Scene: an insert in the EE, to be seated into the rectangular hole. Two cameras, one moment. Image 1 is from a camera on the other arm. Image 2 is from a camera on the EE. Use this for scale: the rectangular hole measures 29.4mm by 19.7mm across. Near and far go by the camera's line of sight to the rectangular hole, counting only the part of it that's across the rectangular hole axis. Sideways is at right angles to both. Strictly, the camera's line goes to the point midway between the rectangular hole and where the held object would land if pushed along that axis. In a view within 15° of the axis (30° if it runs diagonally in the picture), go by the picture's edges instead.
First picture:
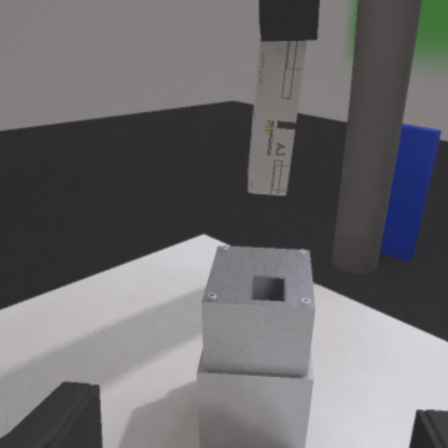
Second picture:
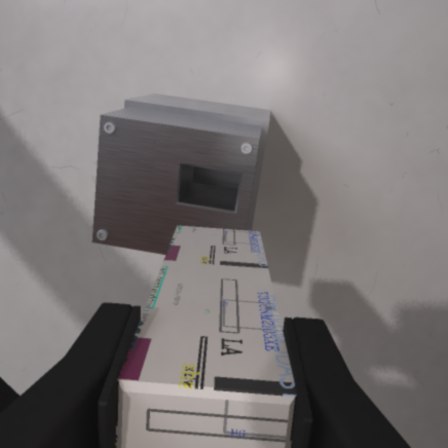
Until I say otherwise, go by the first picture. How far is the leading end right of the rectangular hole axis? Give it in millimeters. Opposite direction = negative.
-4
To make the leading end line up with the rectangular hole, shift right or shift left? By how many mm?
Right, 4 mm
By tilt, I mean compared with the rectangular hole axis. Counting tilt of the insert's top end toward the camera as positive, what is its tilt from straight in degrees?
5°
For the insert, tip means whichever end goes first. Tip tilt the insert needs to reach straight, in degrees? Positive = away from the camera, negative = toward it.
-5°
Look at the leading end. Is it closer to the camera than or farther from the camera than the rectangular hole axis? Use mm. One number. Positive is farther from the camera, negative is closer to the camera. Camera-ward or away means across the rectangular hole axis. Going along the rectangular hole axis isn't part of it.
-13
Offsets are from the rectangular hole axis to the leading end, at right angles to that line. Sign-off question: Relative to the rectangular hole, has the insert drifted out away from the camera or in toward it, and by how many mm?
In toward the camera, 13 mm
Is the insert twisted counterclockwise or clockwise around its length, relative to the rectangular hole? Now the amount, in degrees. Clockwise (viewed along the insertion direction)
Counterclockwise, 4 deg
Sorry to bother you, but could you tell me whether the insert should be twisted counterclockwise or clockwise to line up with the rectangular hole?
Clockwise
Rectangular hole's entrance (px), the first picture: (268, 287)
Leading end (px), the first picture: (266, 183)
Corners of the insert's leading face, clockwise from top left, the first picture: (250, 173), (280, 175), (283, 195), (250, 192)
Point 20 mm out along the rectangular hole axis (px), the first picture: (270, 259)
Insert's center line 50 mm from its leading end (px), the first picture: (277, 84)
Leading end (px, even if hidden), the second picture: (216, 253)
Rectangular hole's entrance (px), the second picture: (208, 188)
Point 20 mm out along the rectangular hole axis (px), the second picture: (202, 198)
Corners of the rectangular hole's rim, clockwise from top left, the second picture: (181, 164), (240, 173), (234, 211), (177, 202)
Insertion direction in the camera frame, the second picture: [0.12, -0.26, 0.96]
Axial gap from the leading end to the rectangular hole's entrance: 71 mm
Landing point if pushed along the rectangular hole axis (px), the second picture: (233, 200)
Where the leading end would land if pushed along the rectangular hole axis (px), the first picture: (260, 298)
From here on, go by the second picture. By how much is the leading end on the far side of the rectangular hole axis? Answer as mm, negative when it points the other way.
+1
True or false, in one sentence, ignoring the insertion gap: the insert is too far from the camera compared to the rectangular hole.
True, it is too far from the camera.
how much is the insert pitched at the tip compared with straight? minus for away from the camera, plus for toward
-5°
